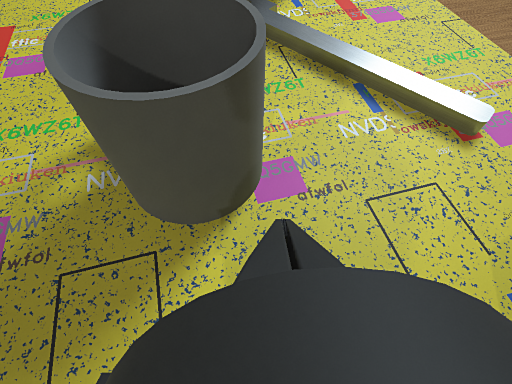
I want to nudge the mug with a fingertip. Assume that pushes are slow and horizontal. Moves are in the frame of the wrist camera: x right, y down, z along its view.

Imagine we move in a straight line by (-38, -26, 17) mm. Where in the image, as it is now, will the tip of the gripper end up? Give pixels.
(212, 174)

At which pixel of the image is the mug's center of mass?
(176, 118)

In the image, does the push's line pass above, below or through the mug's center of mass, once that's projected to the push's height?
Through it

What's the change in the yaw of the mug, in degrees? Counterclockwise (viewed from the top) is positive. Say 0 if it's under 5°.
0
